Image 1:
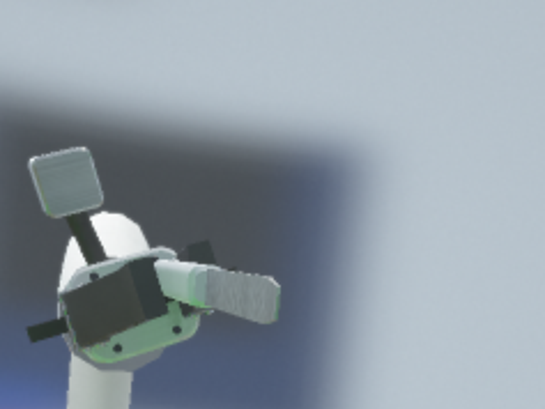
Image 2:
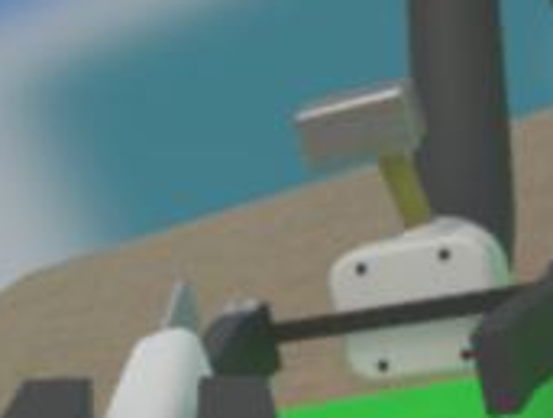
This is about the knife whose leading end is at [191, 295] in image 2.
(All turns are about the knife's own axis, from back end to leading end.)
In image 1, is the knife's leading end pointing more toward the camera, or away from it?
toward
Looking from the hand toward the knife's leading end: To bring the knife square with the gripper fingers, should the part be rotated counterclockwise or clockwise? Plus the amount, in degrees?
19° clockwise
